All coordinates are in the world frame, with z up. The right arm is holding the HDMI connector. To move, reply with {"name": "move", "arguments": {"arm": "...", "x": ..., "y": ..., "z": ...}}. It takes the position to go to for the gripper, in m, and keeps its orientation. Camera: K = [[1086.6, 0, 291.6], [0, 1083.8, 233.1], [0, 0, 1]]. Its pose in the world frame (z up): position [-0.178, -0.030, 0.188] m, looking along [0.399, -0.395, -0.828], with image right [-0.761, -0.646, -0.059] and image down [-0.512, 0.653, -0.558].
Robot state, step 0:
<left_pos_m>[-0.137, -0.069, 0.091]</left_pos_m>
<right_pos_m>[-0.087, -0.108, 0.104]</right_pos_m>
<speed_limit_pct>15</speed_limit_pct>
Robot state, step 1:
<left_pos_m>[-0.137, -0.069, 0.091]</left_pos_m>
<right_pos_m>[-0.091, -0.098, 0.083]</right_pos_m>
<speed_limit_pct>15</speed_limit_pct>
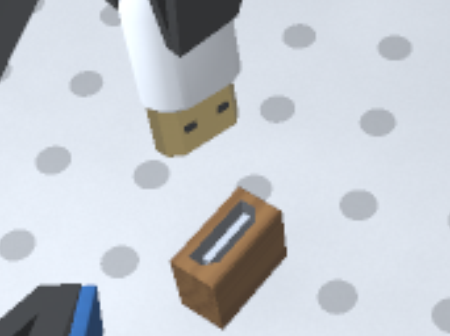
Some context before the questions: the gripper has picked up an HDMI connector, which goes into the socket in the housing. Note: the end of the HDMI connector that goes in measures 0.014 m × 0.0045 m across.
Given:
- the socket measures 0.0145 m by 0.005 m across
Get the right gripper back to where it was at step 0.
{"name": "move", "arguments": {"arm": "right", "x": -0.087, "y": -0.108, "z": 0.104}}
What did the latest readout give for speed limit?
15%
